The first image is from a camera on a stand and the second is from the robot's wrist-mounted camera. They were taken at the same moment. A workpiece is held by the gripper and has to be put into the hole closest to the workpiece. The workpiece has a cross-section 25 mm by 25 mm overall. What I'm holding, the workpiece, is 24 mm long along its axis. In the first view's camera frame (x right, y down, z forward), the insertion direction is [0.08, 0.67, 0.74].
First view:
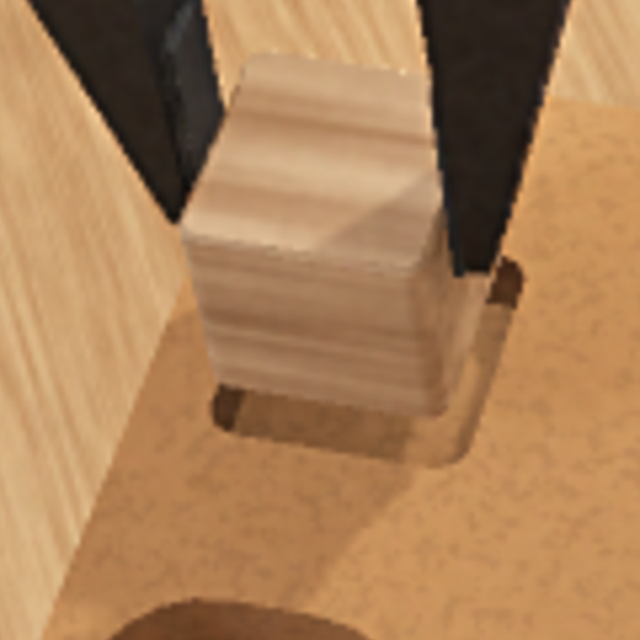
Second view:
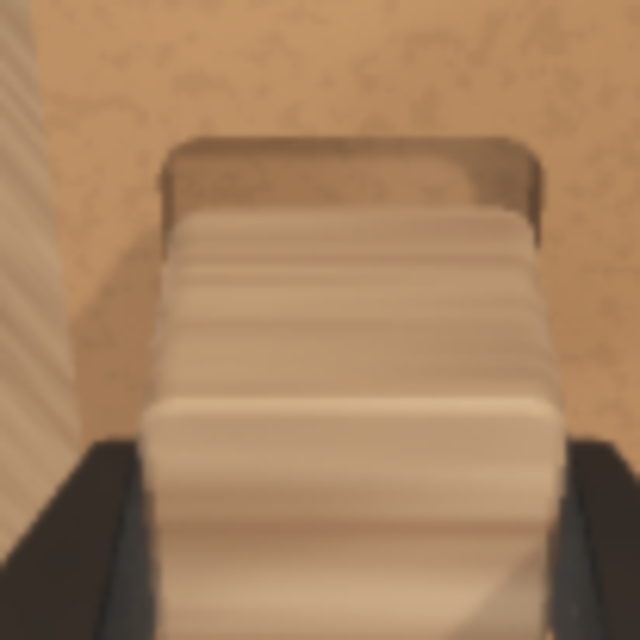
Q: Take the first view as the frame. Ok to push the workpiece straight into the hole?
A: Yes. It's lined up and straight, so push it straight in.
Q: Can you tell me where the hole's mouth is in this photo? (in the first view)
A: (369, 343)
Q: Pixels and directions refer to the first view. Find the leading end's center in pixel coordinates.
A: (361, 308)
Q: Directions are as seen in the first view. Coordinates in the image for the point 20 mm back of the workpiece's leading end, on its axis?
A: (338, 183)
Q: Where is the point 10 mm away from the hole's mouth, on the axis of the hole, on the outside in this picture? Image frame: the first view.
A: (358, 283)
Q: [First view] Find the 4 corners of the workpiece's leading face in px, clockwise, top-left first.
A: (284, 202), (502, 236), (441, 419), (215, 381)
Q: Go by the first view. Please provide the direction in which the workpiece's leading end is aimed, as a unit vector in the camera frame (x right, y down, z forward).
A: [0.08, 0.67, 0.74]
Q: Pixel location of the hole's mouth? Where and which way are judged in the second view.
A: (351, 305)
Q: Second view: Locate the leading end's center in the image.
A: (352, 359)
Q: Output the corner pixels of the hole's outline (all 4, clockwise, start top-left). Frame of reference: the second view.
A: (155, 136), (547, 136), (523, 453), (179, 453)
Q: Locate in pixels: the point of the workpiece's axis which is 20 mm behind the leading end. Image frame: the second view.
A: (352, 530)
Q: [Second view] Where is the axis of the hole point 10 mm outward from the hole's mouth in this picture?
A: (351, 378)
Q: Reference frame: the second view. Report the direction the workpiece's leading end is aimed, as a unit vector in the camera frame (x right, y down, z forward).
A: [0.00, -0.61, 0.79]
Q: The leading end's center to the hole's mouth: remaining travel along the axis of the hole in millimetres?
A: 7 mm
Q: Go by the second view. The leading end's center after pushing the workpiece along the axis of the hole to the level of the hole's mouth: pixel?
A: (352, 311)
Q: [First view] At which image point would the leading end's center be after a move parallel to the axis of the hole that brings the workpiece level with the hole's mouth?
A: (368, 347)
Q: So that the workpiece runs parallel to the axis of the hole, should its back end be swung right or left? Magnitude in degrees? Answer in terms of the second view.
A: 0 degrees
